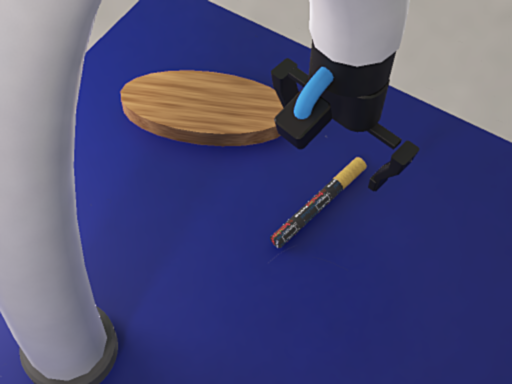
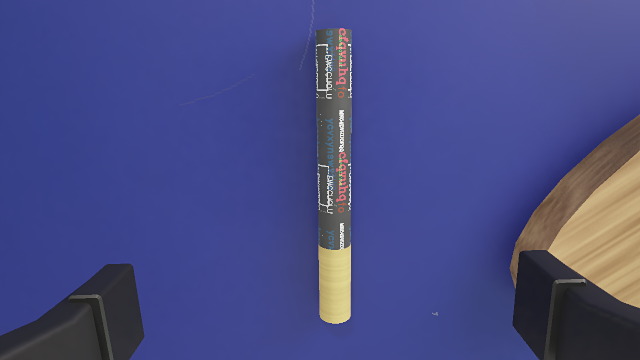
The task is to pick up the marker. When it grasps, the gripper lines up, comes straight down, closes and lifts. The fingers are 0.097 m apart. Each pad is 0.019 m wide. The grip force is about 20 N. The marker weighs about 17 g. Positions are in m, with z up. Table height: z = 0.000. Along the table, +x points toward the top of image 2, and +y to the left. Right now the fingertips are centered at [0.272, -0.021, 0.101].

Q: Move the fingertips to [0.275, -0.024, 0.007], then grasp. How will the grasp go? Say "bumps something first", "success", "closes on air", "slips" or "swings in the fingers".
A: success
